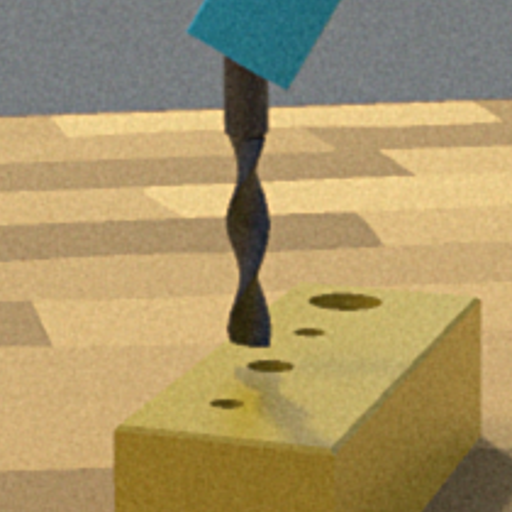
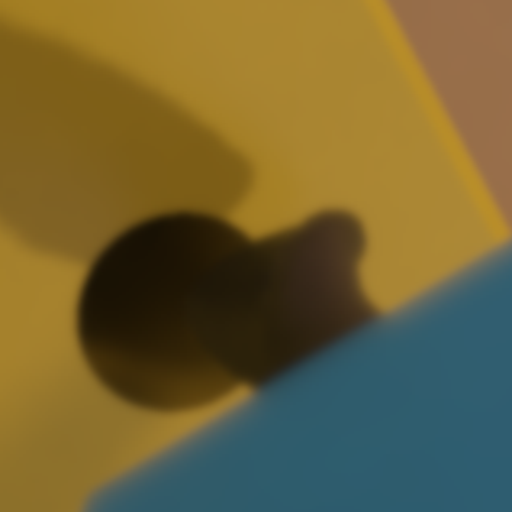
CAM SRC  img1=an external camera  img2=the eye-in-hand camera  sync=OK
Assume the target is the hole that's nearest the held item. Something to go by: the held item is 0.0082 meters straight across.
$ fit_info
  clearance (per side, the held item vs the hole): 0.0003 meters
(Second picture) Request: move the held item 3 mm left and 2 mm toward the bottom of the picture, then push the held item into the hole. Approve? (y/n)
No. Swing the held item's tail end 4° right and 4° toward the bottom of the picture, pivoting on its leading end. Then make that move, and push it straight in.
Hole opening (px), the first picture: x=270, y=366
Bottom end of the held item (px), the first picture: x=249, y=343
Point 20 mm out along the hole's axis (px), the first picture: x=269, y=260
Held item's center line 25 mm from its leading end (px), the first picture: x=247, y=214
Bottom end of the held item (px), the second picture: x=275, y=278
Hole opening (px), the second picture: x=178, y=312
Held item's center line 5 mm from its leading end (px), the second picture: x=302, y=303
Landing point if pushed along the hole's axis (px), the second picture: x=247, y=251
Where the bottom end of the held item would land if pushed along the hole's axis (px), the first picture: x=249, y=365
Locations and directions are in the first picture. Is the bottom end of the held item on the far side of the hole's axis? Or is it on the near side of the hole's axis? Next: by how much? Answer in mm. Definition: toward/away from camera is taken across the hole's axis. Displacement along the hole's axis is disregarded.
0 mm
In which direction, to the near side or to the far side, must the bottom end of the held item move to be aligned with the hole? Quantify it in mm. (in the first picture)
0 mm
